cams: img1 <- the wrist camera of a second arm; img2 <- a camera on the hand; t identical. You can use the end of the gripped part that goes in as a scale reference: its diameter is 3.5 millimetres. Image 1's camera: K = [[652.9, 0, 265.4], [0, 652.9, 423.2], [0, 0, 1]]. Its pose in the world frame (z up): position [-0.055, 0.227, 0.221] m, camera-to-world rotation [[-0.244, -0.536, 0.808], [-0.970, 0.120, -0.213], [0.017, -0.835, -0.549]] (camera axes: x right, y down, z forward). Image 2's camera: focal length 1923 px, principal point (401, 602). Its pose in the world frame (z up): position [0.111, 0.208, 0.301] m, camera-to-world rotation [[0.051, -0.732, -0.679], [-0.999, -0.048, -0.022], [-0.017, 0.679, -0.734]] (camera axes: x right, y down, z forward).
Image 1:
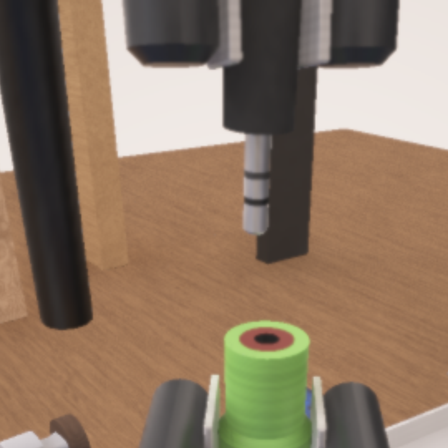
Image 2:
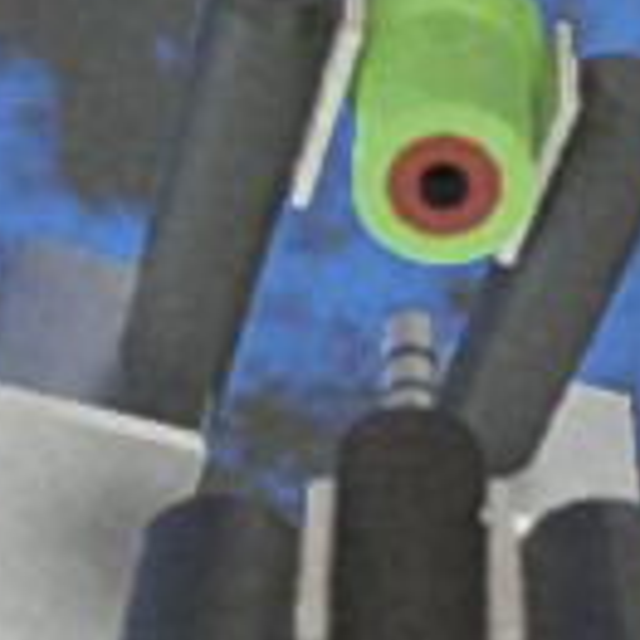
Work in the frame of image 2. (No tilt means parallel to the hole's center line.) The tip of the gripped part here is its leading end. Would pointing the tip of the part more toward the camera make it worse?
Yes
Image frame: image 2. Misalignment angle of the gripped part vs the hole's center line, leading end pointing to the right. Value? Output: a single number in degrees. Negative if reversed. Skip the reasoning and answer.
-0.7
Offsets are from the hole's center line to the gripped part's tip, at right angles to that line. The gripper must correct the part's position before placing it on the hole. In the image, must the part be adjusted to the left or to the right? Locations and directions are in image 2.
To the right
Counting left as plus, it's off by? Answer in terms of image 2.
2 mm
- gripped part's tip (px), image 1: (255, 231)
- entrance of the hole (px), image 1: (266, 339)
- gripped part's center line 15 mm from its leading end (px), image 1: (258, 119)
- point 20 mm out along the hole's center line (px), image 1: (269, 212)
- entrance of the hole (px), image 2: (443, 186)
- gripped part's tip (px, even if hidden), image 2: (410, 327)
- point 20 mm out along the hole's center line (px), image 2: (443, 341)
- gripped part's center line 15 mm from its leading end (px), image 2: (410, 472)
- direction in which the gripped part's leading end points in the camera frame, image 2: [0.00, -0.71, 0.71]
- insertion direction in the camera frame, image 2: [0.02, -0.68, 0.73]
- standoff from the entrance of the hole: 18 mm
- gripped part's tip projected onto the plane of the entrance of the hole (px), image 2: (413, 192)
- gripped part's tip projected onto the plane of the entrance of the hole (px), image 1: (254, 342)
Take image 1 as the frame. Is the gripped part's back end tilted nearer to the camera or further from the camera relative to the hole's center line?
nearer
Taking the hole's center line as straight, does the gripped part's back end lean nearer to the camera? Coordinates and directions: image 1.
yes
